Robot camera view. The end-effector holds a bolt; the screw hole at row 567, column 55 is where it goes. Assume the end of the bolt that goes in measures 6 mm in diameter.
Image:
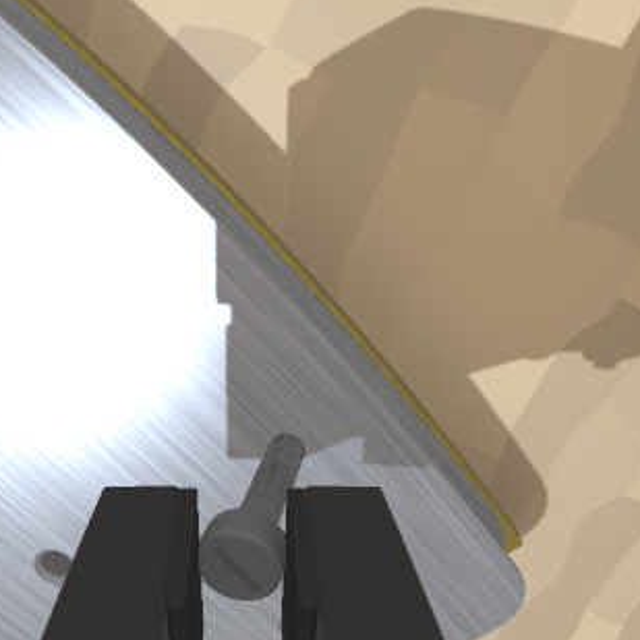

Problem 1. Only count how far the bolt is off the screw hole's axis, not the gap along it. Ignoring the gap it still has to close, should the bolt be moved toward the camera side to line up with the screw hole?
No

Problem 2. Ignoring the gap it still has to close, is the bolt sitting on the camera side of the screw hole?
Yes

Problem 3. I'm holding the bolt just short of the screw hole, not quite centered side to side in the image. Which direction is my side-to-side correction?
Leftward.

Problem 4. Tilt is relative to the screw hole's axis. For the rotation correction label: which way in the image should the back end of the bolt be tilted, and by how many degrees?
Right, 11°

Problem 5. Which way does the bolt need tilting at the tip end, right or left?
Left

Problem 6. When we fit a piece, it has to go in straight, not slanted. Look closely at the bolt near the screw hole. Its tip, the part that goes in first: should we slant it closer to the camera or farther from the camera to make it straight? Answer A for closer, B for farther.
B

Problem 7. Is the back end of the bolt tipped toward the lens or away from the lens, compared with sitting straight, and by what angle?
Away from the lens, 4°
